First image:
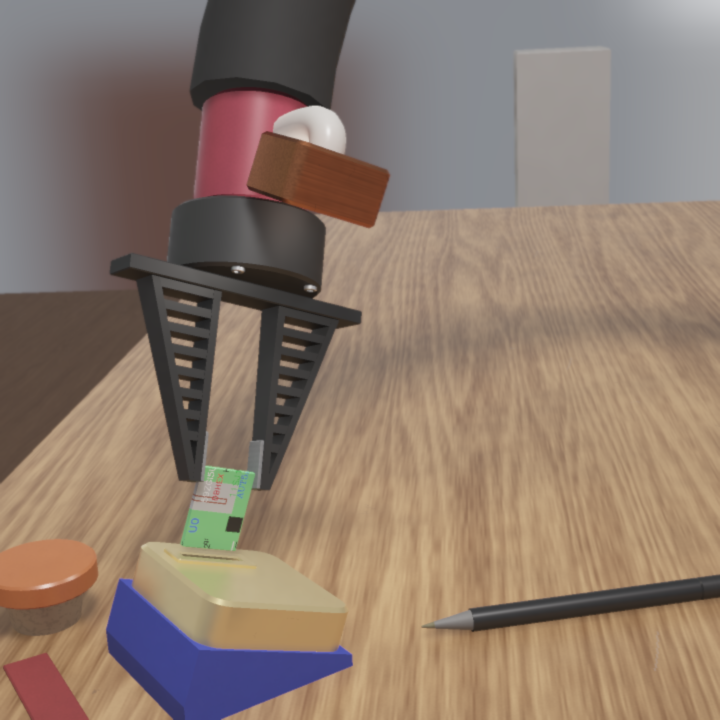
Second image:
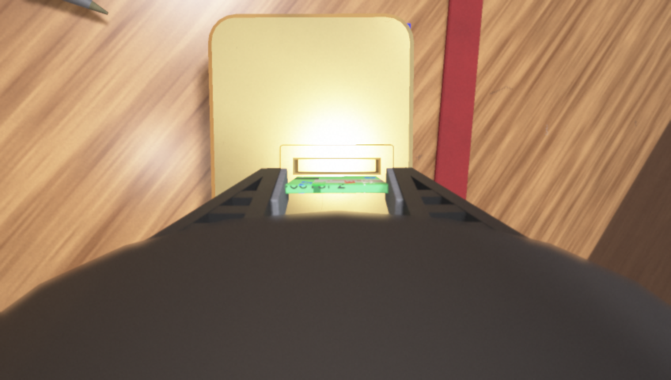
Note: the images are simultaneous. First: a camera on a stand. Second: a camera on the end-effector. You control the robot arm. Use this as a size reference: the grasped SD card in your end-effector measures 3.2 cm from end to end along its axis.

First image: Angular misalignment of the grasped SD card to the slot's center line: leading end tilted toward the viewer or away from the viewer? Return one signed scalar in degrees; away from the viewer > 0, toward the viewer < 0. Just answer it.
-1

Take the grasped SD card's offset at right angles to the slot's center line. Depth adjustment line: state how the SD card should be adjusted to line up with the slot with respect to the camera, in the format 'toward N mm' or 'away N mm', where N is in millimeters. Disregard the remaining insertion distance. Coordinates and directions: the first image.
toward 3.4 mm

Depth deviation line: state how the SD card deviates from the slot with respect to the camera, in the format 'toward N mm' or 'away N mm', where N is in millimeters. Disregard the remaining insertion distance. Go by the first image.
away 3.4 mm

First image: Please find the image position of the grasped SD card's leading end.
(208, 548)

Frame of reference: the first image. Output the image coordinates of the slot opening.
(211, 556)

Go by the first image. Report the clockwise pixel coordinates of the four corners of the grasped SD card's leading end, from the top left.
(180, 544), (232, 549), (235, 551), (182, 546)

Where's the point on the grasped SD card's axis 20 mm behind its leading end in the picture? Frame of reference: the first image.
(220, 498)

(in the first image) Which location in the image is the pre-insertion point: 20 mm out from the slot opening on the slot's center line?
(224, 507)

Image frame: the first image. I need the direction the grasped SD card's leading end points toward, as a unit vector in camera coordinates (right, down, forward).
[-0.25, 0.97, 0.05]

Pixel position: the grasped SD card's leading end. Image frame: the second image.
(336, 179)

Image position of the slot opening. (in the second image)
(336, 166)

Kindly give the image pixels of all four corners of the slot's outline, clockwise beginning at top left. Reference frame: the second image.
(294, 159), (379, 159), (378, 172), (294, 173)

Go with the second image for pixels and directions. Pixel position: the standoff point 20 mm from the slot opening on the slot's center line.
(336, 168)

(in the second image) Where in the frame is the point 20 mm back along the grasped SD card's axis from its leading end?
(336, 184)

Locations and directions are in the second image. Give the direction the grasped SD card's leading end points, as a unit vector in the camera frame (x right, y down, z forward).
[0.00, -0.09, 1.00]

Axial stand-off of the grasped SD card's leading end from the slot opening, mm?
2.0 mm

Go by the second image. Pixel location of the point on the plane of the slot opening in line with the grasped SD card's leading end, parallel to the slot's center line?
(336, 179)

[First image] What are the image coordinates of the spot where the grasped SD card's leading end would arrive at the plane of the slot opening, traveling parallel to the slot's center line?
(206, 552)

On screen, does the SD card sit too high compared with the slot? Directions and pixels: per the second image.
No

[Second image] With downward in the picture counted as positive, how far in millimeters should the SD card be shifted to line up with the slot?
-3.9 mm
